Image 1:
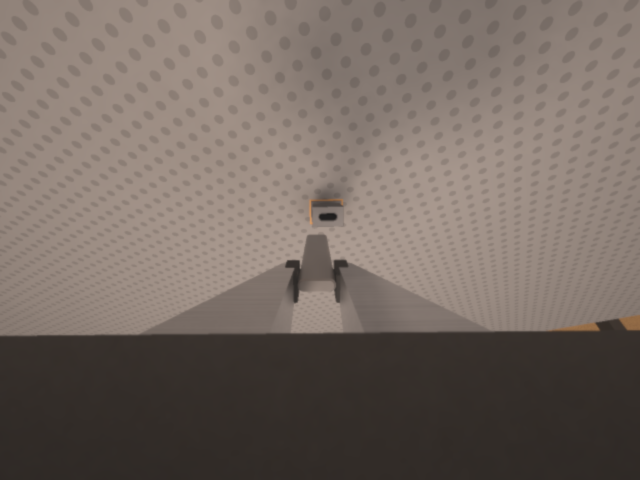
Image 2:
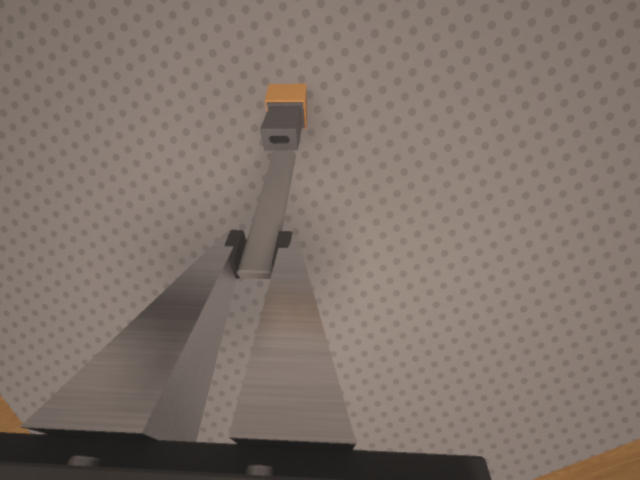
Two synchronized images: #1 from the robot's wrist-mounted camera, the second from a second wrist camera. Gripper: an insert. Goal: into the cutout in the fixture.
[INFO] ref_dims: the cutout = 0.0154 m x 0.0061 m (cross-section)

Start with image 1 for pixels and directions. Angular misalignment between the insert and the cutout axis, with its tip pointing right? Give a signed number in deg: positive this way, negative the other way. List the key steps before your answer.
Tip at [316, 237]
50 mm back along its center line: [316, 256]
If it were straight, that would be at [316, 256]
The difference has a component of 0.0 px left
At about 1.87 px/mm, that's 0.0 / 1.87 = 0.0 mm
Its back end leans asin(0.0 / 50) = 0° that way
Final answer: 0
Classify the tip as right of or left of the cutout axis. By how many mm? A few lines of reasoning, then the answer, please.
Tip at [316, 237], cutout at [328, 216]
Gap along the axis ≈ 37.1 mm
Pushed straight in, it lands at [316, 229]
Its miss has a component of 11.3 px left
Scale that way ≈ 1.18 px/mm
Offset = 11.3 / 1.18 = 9.6 mm
Final answer: Left, 9.6 mm
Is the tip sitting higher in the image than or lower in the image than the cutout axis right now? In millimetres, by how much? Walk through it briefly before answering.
Tip at [316, 237], cutout at [328, 216]
Gap along the axis ≈ 37.1 mm
Pushed straight in, it lands at [316, 229]
Its miss has a component of 12.3 px down in the image
Scale that way ≈ 1.17 px/mm
Offset = 12.3 / 1.17 = 10.5 mm
Final answer: Lower, 10.5 mm
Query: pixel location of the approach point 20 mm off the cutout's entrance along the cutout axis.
[329, 220]
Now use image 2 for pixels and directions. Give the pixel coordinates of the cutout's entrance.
[279, 140]
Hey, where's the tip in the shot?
[284, 154]
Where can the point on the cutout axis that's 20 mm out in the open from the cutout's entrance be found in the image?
[275, 154]
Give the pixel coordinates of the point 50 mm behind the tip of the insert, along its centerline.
[271, 206]
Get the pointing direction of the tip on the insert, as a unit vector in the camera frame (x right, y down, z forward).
[0.04, -0.74, 0.67]
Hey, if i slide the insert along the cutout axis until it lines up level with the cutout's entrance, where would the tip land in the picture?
[290, 126]
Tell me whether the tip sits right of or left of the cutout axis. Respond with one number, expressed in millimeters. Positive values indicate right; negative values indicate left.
5.6
